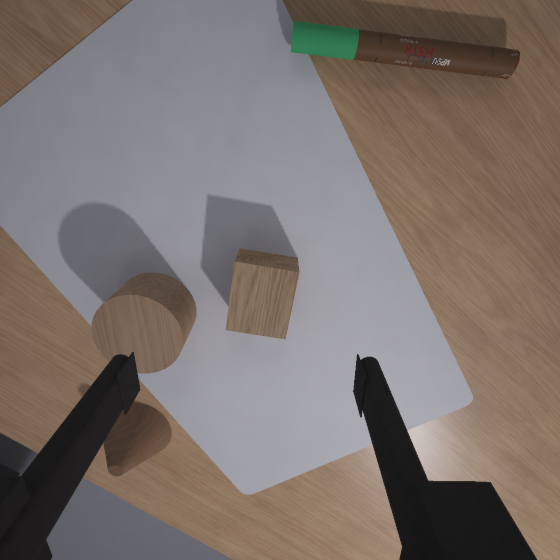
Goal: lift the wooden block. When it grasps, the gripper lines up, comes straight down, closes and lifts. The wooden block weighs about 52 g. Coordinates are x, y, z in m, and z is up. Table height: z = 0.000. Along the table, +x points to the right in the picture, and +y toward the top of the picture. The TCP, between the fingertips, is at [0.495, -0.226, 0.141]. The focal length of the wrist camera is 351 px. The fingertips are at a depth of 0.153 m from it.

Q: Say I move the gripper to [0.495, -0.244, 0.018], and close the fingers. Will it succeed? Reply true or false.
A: true

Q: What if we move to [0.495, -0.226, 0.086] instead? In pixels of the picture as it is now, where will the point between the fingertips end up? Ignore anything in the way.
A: [255, 313]

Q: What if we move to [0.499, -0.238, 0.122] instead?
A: [257, 368]

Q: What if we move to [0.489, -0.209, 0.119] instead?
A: [236, 314]

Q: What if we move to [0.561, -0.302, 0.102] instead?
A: [363, 434]
